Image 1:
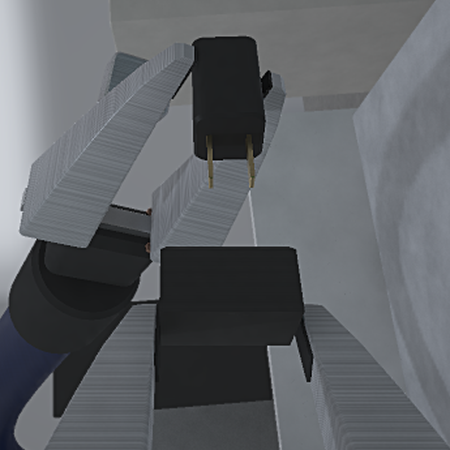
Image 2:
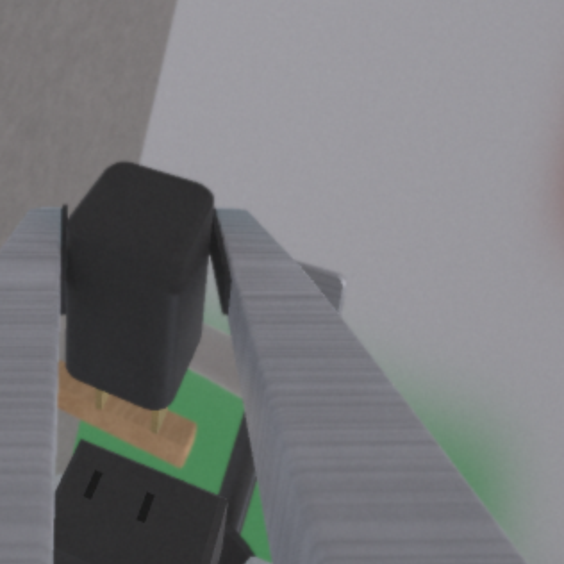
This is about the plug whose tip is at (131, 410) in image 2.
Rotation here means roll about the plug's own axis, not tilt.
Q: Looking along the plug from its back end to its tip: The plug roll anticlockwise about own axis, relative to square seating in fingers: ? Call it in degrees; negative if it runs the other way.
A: -26
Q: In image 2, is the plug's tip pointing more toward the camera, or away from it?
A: away
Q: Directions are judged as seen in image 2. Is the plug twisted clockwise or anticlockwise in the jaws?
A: clockwise
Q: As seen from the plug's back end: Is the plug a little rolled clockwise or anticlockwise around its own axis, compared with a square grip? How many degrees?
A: clockwise, 26°
